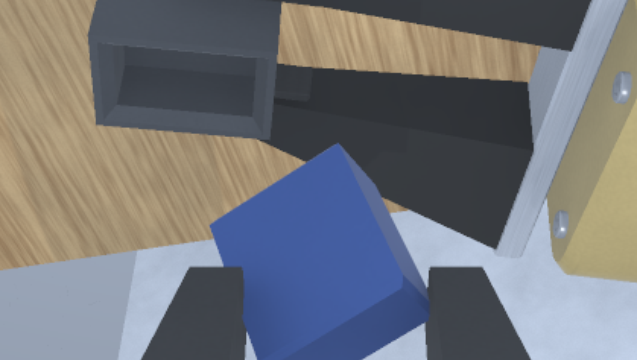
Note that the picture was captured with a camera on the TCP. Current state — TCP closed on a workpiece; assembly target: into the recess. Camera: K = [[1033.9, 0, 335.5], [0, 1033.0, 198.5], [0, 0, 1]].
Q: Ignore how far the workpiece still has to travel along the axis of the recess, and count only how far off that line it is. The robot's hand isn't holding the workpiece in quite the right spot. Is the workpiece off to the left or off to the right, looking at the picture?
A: It's off to the right.
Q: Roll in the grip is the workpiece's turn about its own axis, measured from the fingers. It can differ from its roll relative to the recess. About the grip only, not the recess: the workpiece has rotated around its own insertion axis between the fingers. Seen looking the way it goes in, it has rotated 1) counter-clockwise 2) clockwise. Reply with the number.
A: 1
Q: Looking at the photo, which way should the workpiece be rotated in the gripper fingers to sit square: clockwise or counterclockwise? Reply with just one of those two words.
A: clockwise
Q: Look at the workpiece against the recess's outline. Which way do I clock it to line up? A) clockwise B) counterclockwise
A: A
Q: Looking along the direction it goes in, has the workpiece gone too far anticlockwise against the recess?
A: Yes
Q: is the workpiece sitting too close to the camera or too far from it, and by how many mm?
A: too close to the camera, 5.7 mm
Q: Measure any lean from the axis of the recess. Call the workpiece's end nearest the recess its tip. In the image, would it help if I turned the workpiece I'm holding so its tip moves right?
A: Yes
